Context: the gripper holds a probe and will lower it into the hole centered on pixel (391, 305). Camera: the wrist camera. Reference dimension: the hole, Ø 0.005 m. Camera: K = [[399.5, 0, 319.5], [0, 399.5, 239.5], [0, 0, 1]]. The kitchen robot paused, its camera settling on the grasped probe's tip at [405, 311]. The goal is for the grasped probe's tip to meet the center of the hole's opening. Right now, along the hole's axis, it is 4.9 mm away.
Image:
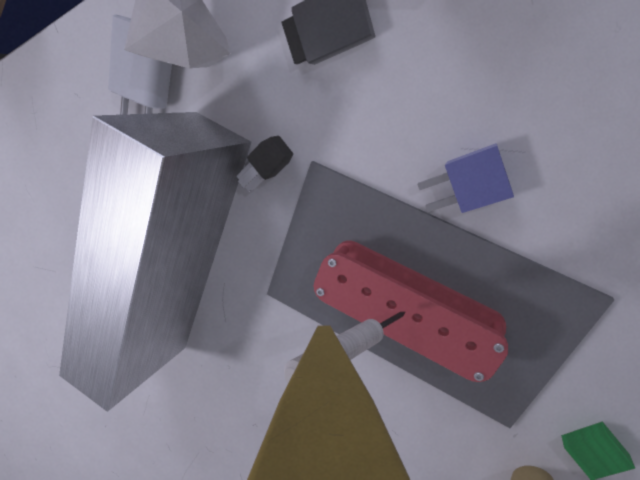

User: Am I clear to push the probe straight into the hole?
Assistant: No. Swing the probe's tail end 19° right and 3° away from the camera, pivoting on its tip. Move the probe 0.0076 m left and 0.0024 m away from the camera. Then guide it straight in.

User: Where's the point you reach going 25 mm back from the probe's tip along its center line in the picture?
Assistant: [380, 326]

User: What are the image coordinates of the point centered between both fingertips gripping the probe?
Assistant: [323, 356]

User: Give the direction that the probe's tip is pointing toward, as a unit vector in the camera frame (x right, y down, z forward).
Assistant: [0.62, -0.12, 0.78]

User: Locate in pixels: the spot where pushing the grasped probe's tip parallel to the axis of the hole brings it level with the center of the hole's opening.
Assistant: [407, 307]
